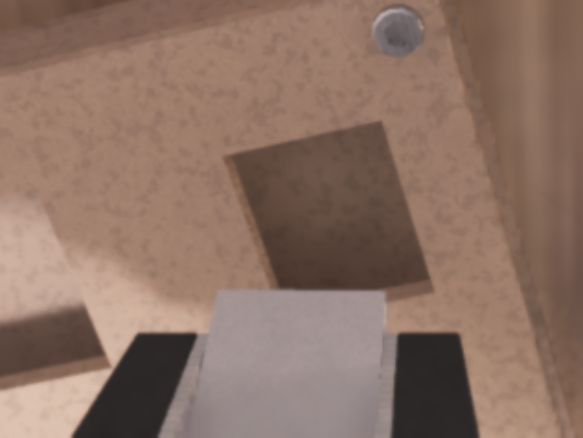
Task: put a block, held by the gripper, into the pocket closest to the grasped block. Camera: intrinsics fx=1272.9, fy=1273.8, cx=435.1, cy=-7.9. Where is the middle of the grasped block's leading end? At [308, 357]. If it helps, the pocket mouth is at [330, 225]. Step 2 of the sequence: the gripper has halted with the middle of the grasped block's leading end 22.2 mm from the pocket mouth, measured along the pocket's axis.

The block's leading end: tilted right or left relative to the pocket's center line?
Left
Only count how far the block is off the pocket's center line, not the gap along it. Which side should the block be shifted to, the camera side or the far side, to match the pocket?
The camera side, 3 mm.
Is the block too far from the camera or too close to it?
Too far from the camera, by 3 mm.
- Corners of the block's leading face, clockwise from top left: [225, 289], [379, 291], [384, 420], [242, 418]
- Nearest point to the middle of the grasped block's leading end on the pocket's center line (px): [309, 331]
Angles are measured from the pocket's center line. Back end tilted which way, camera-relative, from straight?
Away from the camera.
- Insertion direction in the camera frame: [0.03, -0.36, 0.93]
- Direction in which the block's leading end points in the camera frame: [0.01, -0.56, 0.83]
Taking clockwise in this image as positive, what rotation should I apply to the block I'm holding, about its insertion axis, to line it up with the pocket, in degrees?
-15°
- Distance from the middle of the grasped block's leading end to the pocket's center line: 3 mm
